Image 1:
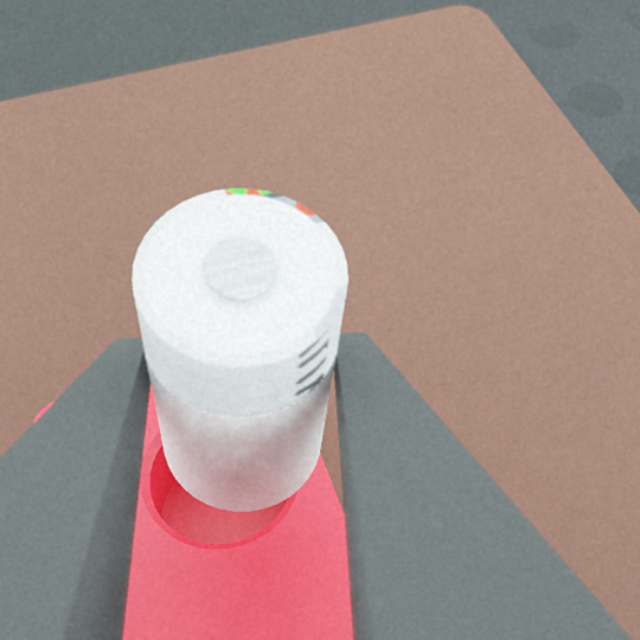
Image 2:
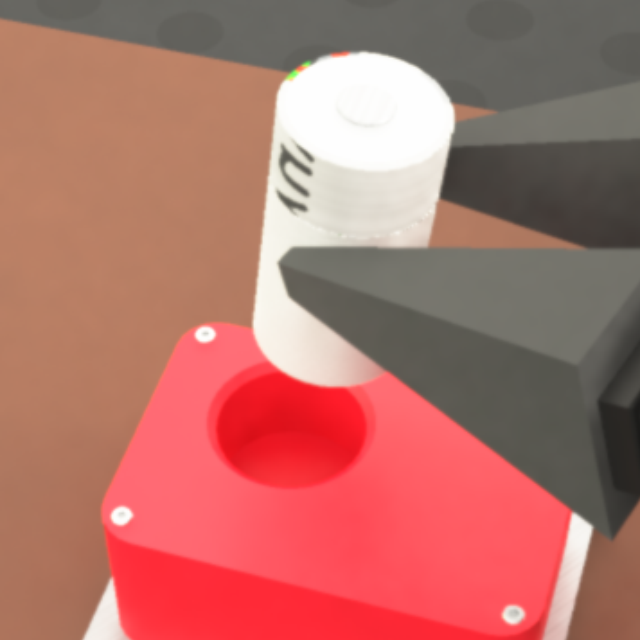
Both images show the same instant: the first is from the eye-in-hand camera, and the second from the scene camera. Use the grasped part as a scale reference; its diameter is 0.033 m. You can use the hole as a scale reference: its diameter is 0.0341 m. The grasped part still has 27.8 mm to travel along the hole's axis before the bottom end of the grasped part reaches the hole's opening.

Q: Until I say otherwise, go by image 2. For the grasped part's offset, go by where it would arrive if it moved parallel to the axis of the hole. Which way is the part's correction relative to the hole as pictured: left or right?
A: Left

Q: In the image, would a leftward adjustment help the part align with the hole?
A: Yes

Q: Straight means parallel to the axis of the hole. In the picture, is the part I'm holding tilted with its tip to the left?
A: Yes

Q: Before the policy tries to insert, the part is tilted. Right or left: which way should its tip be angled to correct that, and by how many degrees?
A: Right, 6 degrees

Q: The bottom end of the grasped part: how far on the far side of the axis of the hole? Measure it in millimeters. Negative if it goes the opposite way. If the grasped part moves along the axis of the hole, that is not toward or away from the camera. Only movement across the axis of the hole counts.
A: 2

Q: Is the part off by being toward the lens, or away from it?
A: Away from the lens, 2 mm.
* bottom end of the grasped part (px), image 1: (242, 435)
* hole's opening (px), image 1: (220, 472)
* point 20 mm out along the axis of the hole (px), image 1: (213, 430)
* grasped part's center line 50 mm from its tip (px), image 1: (240, 308)
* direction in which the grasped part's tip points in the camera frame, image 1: [-0.02, 0.55, 0.83]
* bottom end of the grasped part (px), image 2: (330, 328)
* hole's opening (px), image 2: (291, 421)
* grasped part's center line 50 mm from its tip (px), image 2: (358, 152)
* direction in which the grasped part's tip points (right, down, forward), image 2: [-0.06, 0.64, 0.76]
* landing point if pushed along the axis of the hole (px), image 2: (329, 413)
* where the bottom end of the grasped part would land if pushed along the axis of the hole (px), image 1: (248, 494)
